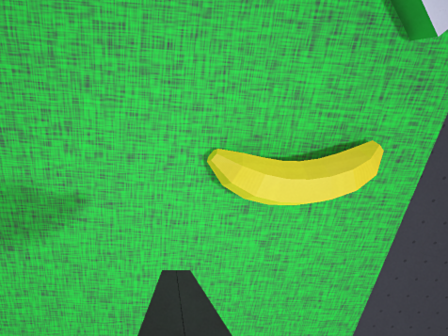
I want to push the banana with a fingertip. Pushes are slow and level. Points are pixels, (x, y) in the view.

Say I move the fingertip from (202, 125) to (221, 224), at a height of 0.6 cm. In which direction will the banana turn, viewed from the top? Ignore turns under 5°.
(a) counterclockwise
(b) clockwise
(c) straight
a
